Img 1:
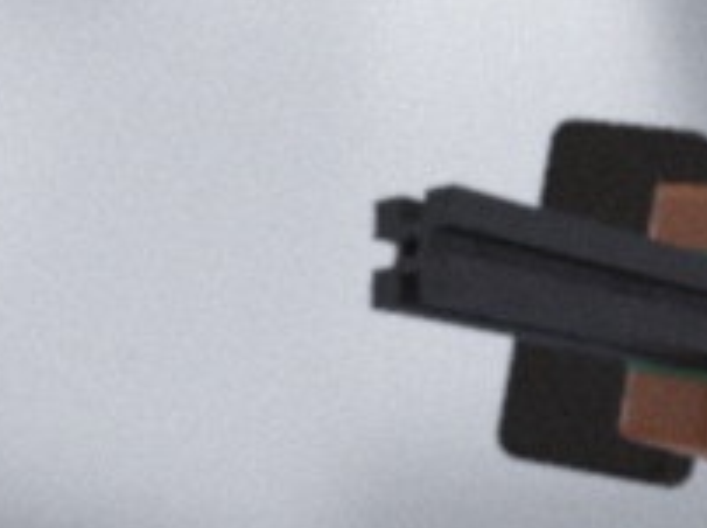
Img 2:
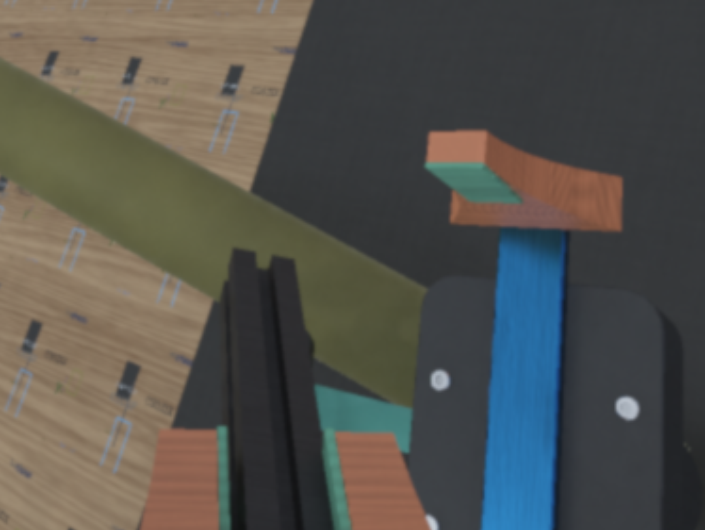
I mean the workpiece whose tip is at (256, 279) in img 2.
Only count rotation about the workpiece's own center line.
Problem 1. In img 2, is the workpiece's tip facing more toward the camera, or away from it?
away
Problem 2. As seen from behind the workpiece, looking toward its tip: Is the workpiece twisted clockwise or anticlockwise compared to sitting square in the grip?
clockwise
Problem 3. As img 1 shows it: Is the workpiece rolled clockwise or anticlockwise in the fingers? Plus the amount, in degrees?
12° anticlockwise
